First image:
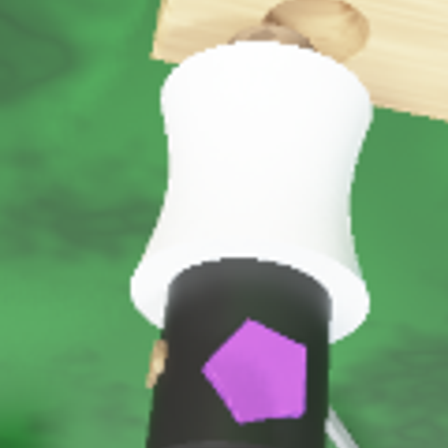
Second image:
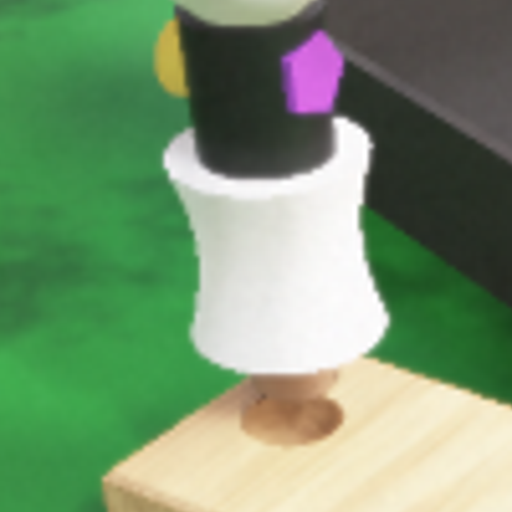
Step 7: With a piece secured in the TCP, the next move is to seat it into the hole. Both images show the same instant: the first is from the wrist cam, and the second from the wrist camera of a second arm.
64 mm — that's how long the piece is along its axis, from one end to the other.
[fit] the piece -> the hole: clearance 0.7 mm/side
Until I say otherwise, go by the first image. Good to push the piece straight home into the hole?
Not yet. Move the piece 4.7 mm right and 1.6 mm to the near side. Then slide it straight in.
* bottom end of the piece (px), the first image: (271, 53)
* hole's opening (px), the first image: (315, 32)
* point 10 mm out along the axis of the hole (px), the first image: (311, 104)
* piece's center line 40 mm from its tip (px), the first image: (239, 408)
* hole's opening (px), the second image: (292, 418)
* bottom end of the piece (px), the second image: (296, 380)
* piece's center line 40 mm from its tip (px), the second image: (256, 60)
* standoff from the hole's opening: 2.1 mm
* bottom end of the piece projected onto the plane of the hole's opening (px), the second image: (297, 395)
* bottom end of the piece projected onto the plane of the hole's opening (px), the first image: (272, 38)
